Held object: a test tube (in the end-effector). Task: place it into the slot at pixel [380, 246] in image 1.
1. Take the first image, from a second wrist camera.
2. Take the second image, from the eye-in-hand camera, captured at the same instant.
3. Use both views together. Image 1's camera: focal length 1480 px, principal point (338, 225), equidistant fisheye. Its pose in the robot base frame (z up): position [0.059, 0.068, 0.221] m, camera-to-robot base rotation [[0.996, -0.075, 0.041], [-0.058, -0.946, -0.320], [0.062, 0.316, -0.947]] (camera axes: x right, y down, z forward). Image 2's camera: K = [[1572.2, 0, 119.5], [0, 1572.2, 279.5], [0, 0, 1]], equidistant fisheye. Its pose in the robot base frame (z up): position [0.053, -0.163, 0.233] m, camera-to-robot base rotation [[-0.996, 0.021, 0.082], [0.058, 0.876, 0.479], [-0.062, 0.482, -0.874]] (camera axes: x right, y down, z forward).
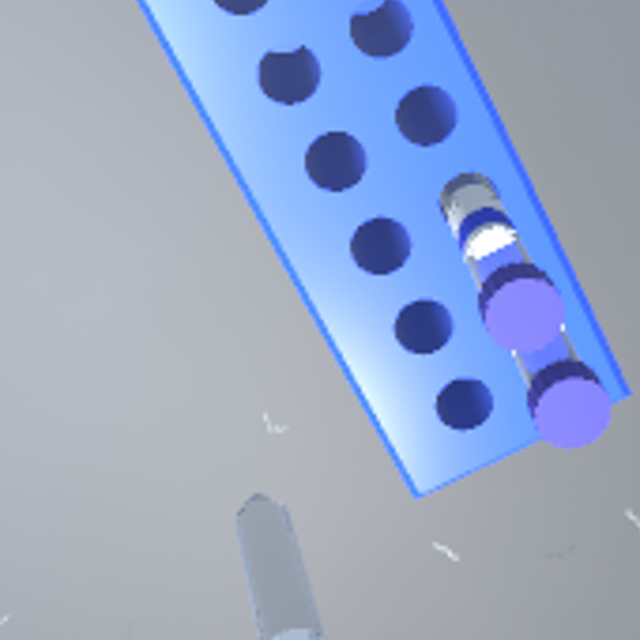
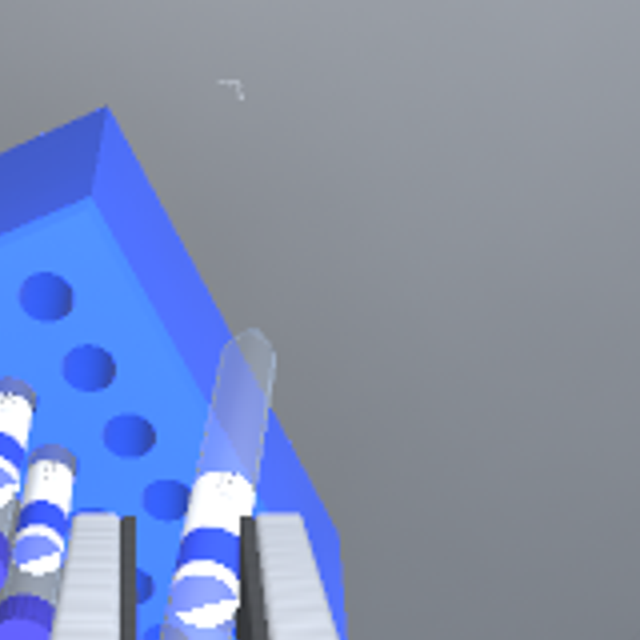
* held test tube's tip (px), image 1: (256, 499)
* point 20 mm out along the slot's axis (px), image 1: (393, 293)
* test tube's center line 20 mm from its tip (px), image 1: (274, 567)
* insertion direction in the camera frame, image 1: [-0.06, -0.32, 0.95]
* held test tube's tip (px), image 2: (253, 333)
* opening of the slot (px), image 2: (129, 436)
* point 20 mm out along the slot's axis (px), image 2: (122, 505)
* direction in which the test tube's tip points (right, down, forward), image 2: [0.17, -0.48, 0.86]
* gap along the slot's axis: 19.0 mm
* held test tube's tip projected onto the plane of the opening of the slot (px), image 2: (252, 273)
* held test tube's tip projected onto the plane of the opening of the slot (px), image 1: (255, 441)
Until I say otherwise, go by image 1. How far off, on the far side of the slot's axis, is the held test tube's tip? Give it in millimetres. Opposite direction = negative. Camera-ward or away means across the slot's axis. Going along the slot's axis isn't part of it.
+30.6
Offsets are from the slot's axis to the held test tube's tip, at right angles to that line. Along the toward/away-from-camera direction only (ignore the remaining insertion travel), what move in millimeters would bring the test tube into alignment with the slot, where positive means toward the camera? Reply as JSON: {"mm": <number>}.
{"mm": 30.6}
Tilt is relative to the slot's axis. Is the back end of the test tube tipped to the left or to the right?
right
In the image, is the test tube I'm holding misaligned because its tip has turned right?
No
